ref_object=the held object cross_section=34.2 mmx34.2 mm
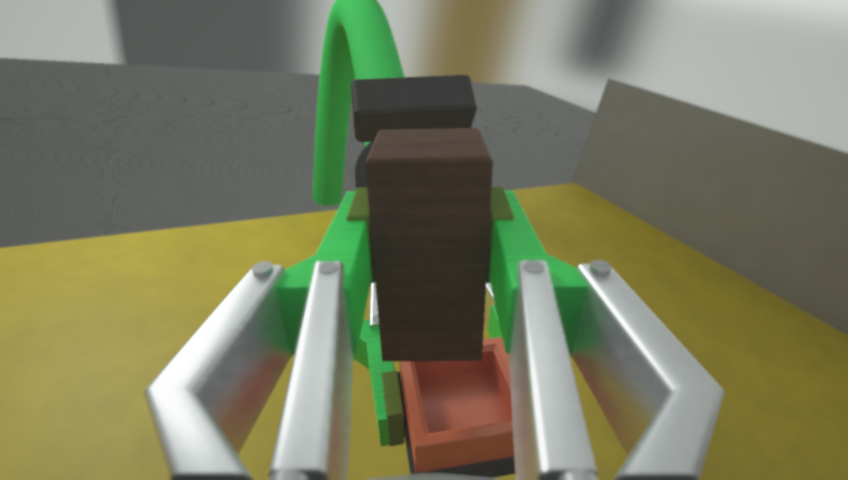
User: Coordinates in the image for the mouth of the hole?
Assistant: (464,384)

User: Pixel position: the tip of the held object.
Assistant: (431,330)

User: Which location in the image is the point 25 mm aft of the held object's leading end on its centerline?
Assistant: (430,274)

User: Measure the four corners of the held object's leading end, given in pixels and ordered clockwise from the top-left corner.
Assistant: (392,305), (470,305), (478,360), (385,361)

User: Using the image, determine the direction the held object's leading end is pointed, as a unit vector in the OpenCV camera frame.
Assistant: [0.02, 0.88, 0.47]

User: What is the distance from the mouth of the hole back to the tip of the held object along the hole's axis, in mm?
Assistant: 24.0

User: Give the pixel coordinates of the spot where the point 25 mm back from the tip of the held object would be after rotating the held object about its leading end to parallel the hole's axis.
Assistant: (431,276)

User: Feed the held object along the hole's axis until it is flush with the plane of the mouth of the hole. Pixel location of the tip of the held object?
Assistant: (431,375)

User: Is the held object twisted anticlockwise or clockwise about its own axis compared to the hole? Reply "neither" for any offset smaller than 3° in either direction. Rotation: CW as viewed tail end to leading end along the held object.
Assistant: Clockwise

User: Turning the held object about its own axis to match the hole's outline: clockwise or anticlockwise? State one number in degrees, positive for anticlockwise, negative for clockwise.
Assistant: 10

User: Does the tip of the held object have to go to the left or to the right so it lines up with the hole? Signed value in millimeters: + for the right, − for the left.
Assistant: 13.2

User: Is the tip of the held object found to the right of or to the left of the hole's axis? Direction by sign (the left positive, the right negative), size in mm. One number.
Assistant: 13.2

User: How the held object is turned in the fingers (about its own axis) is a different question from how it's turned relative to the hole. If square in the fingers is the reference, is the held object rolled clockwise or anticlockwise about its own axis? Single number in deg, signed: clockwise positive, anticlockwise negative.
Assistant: 0

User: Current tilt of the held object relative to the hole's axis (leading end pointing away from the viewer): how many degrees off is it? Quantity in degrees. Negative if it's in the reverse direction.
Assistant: -3

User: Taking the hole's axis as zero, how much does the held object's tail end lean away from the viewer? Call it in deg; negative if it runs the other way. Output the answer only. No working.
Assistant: 3

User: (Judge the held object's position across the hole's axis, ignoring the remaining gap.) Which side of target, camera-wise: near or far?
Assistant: Far.

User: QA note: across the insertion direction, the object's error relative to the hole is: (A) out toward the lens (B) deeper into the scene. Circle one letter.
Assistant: B

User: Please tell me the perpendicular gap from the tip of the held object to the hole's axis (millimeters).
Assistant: 13.7
